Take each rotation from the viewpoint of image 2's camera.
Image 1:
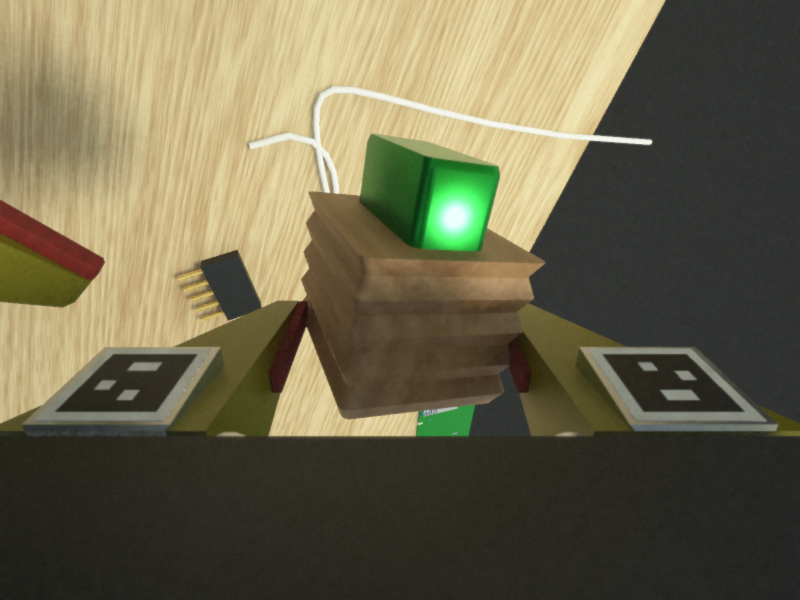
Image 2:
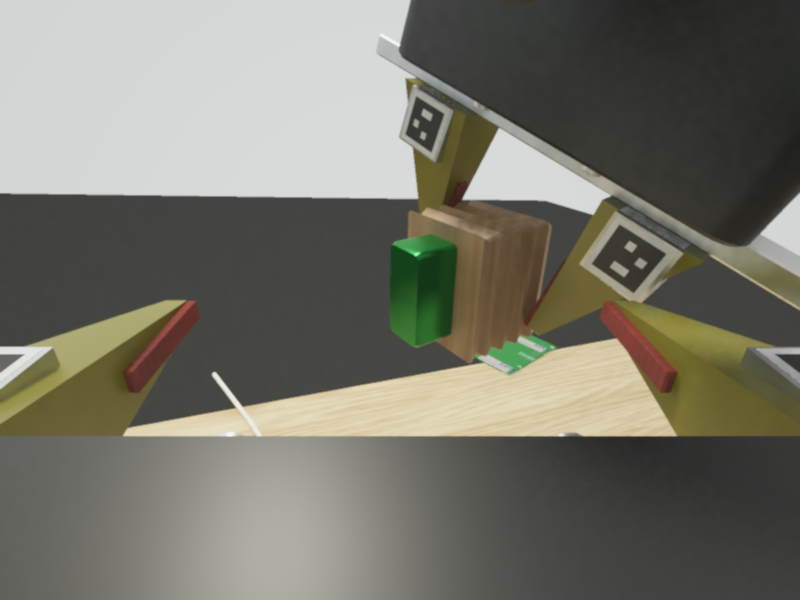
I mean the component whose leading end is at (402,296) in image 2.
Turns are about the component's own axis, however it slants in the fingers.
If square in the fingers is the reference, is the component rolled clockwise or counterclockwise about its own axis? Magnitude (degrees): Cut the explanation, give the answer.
Counterclockwise, 22°
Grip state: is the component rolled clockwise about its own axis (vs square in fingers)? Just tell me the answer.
No
